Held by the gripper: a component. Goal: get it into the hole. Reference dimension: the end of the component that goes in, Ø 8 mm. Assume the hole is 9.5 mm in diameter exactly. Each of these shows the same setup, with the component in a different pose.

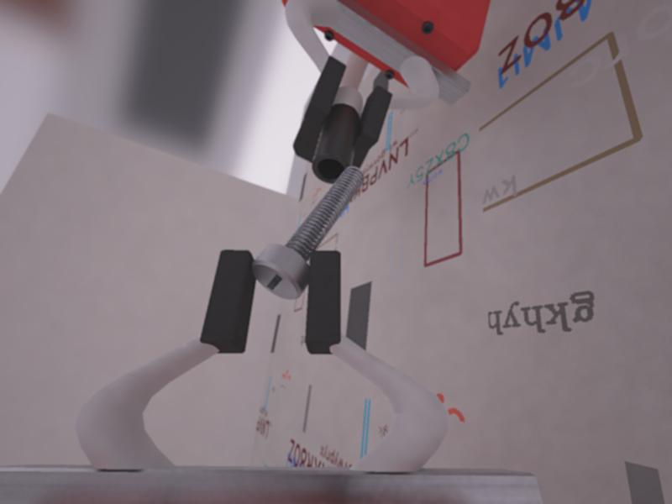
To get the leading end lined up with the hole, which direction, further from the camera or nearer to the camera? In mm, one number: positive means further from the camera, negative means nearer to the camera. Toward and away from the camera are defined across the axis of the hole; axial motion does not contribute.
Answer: 3

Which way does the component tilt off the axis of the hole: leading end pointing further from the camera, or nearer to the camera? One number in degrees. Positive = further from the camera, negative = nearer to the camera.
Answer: 2

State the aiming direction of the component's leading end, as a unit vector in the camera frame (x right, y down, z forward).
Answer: [0.45, -0.69, 0.56]

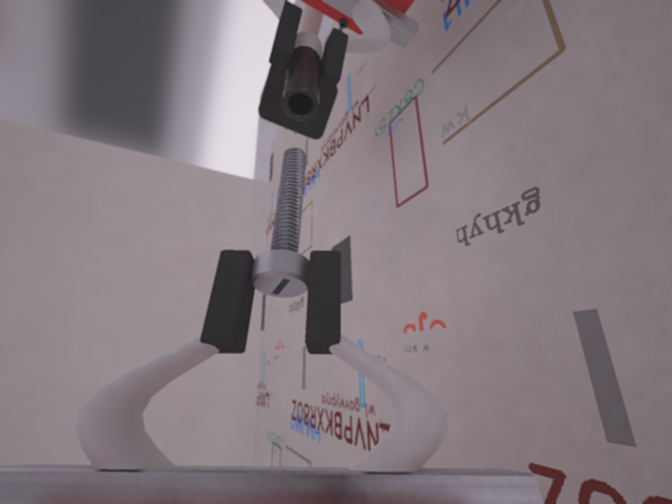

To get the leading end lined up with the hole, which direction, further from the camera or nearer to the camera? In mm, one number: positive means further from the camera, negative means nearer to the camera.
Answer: 0

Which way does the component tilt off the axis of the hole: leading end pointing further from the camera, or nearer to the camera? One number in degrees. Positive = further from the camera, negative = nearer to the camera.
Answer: 0

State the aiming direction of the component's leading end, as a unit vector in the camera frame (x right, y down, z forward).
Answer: [0.01, -0.85, 0.53]

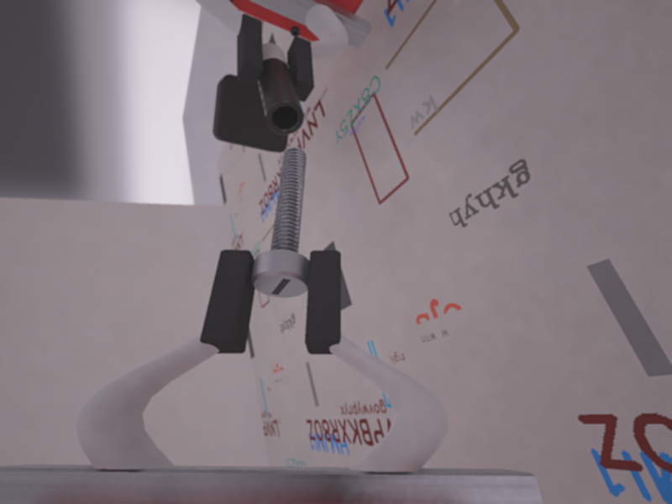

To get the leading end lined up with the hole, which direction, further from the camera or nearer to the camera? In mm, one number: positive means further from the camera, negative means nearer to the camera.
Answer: -1

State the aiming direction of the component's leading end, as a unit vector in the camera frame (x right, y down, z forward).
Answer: [0.01, -0.85, 0.53]

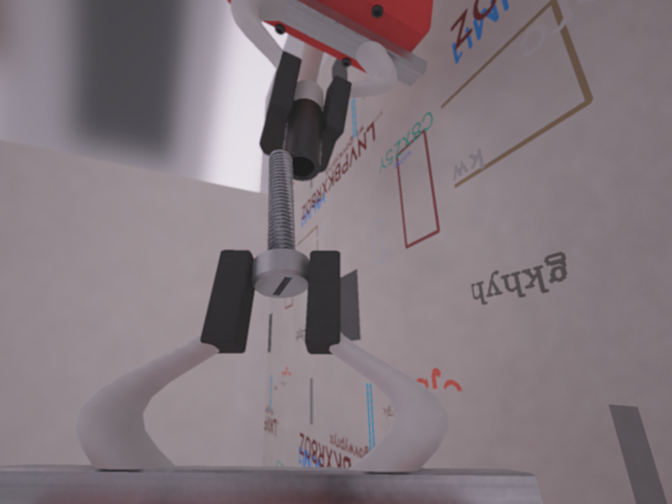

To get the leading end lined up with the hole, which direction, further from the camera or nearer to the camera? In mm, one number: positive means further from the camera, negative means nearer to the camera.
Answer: 3

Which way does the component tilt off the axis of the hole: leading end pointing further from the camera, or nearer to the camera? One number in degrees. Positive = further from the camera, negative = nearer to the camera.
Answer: 3

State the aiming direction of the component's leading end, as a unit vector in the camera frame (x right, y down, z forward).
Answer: [-0.10, -0.83, 0.55]

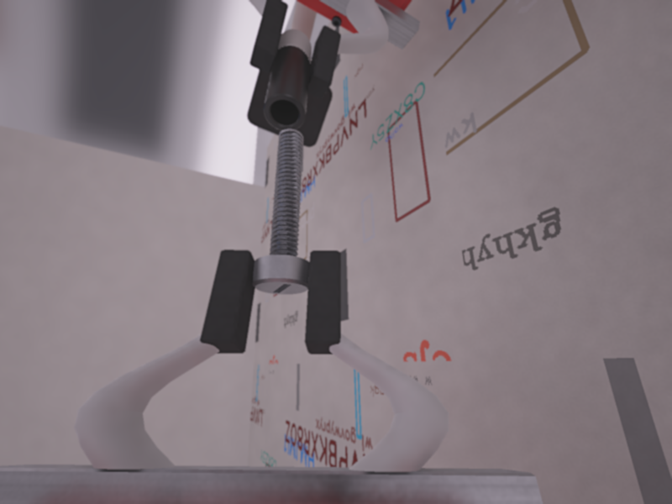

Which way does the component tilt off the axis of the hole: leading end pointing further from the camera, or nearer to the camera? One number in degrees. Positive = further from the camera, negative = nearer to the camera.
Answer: -11

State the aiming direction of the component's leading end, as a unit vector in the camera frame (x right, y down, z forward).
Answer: [0.00, -0.94, 0.35]

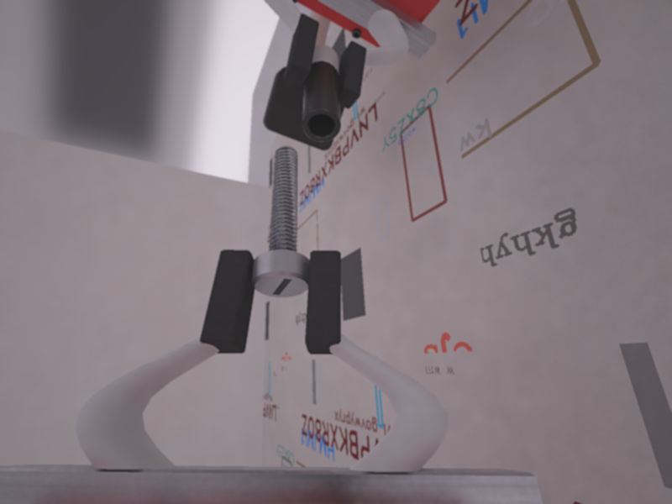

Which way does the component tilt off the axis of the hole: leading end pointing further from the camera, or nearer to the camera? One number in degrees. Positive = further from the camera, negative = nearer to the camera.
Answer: 0

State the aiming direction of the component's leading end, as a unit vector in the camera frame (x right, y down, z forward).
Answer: [-0.06, -0.86, 0.51]

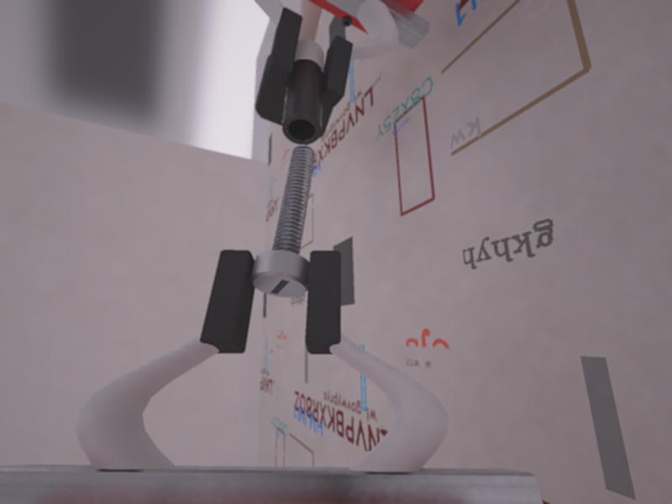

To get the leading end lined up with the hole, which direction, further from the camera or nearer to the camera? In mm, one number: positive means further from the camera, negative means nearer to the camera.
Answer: 2

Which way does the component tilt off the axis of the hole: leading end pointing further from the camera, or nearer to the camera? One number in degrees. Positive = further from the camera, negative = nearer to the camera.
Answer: 3

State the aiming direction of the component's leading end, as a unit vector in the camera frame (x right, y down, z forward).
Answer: [0.08, -0.86, 0.50]
